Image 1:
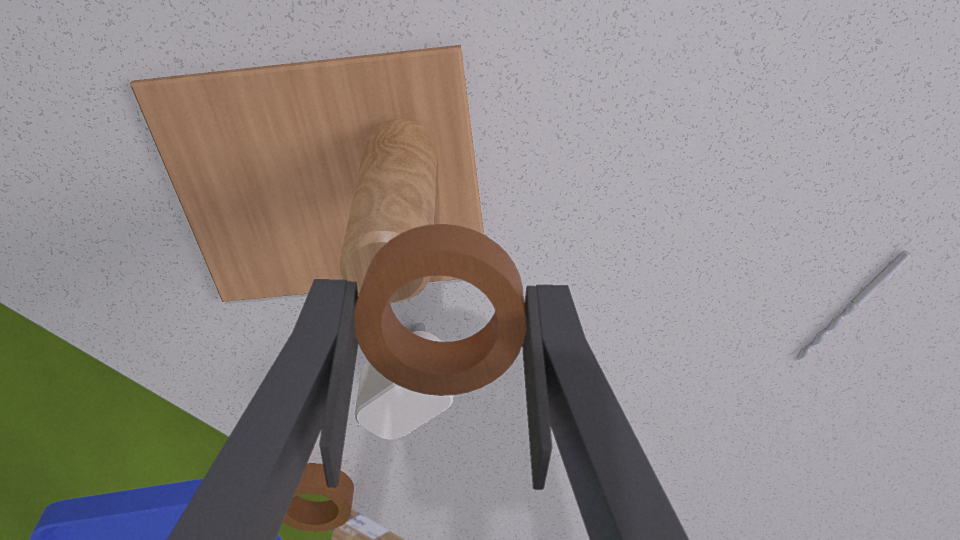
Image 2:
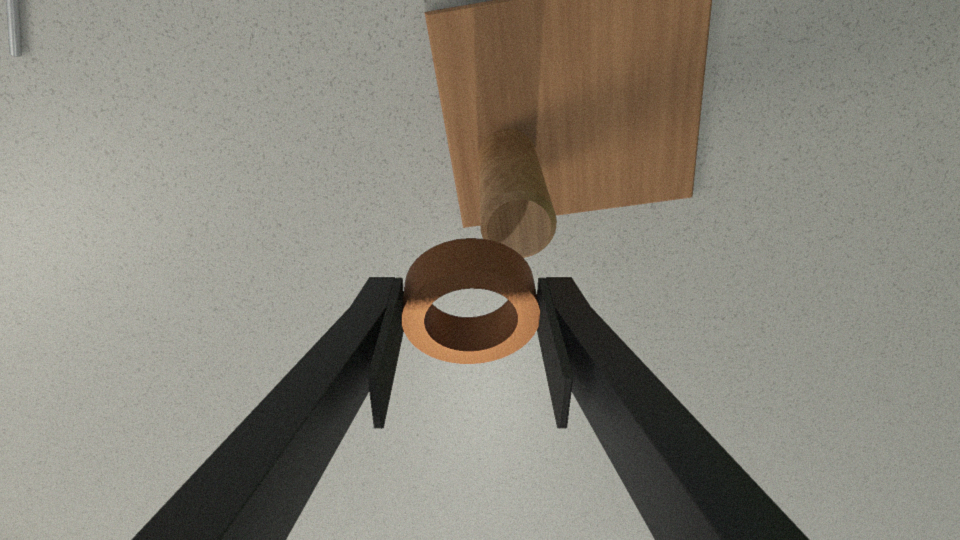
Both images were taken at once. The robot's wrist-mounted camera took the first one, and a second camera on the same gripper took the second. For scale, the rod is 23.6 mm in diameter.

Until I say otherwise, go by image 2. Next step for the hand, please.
Swing the held collar's rear end 10° closer to the camera, pivoting on its leading end. Move the held collar 15.8 mm right and 7.3 mm closer to the camera. Then push it straight on.
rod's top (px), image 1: [385, 273]
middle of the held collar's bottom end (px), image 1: [443, 296]
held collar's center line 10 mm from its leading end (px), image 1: [440, 319]
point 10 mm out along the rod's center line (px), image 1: [381, 298]
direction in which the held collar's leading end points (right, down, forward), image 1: [0.01, -0.47, 0.88]
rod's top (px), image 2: [519, 229]
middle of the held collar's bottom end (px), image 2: [469, 287]
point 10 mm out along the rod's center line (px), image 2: [521, 245]
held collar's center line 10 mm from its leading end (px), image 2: [470, 313]
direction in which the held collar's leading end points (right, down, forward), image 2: [-0.04, -0.68, 0.73]
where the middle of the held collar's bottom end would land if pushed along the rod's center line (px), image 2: [469, 253]
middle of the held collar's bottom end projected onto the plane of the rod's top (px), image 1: [444, 247]
